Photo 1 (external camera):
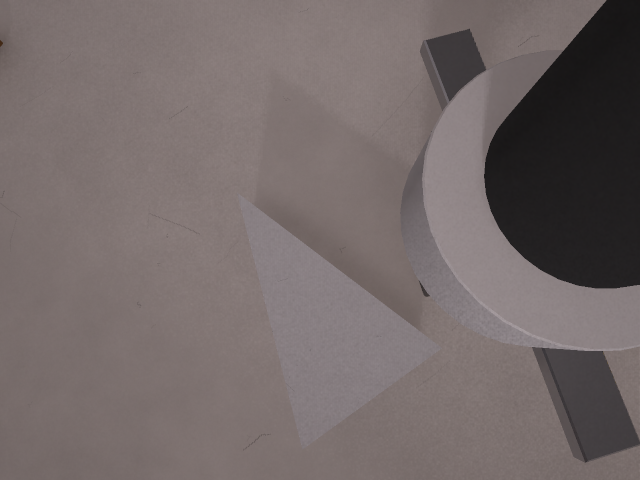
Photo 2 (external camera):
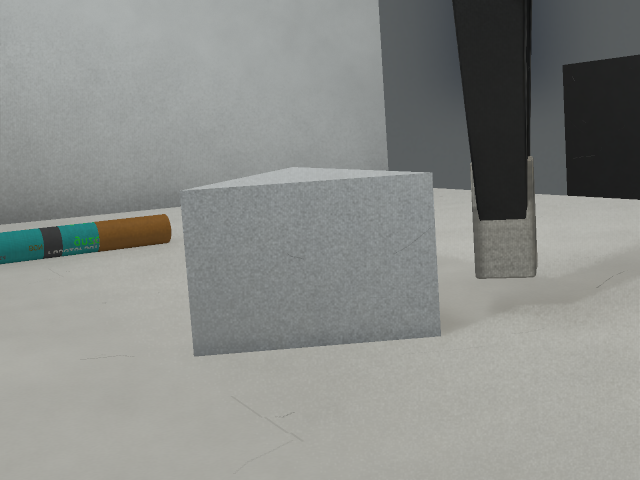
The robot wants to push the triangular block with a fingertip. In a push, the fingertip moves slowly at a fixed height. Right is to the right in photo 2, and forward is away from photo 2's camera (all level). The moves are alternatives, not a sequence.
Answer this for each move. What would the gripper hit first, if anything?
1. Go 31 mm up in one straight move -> Nothing
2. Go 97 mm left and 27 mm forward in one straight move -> The triangular block
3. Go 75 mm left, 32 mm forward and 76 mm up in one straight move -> The triangular block
